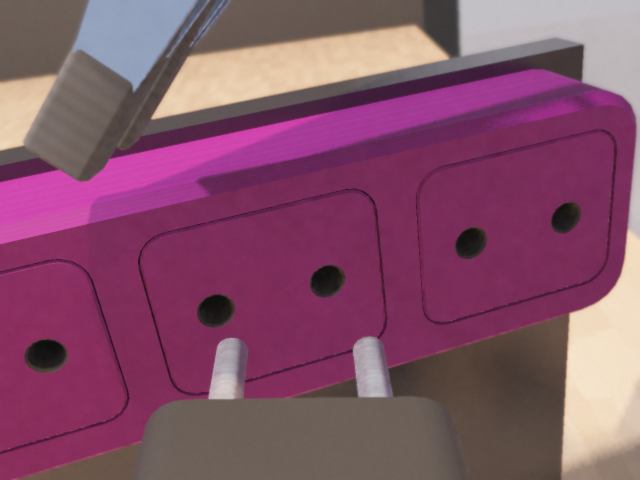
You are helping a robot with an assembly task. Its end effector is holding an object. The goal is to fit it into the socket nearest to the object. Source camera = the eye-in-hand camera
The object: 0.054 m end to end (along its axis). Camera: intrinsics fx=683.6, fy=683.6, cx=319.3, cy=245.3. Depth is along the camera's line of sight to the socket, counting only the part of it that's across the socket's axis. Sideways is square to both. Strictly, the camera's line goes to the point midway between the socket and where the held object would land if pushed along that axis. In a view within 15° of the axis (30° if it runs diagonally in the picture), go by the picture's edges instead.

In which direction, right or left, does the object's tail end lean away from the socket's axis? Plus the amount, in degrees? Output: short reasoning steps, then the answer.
Tip at (300, 347)
20 mm back along its center line: (301, 453)
If it were straight, that would be at (347, 441)
The difference has a component of 46.8 px left
At about 8.79 px/mm, that's 46.8 / 8.79 = 5.3 mm
Its tail end leans asin(5.3 / 20) = 15° that way, so its tip points right
=> Left, 15°

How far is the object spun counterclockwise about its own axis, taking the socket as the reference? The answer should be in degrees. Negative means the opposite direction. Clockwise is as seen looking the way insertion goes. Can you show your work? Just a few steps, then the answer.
Across its tip, its midline runs from (217, 348) to (383, 346)
Matched to the socket, that would run from (219, 357) to (383, 338)
So it's rolled about 7° clockwise
=> -7

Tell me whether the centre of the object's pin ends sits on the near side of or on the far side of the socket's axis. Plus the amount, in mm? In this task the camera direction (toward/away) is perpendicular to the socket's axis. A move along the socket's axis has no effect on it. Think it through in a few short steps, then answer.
Tip at (300, 347), socket at (272, 295)
Gap along the axis ≈ 18.1 mm
Pushed straight in, it lands at (270, 288)
Its miss has a component of 7.9 px to the near side
Scale that way ≈ 5.22 px/mm
Offset = 7.9 / 5.22 = 1.5 mm
=> Near side, 1.5 mm
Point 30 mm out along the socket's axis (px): (328, 408)
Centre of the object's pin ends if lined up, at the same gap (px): (302, 356)
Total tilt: 16°
